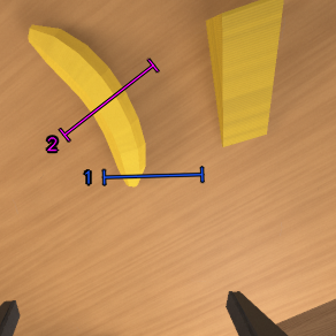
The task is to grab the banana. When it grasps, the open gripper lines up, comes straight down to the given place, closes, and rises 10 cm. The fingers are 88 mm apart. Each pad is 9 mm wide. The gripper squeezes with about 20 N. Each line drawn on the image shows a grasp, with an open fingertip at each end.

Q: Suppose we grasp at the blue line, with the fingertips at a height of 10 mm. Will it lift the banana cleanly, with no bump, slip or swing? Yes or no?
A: No
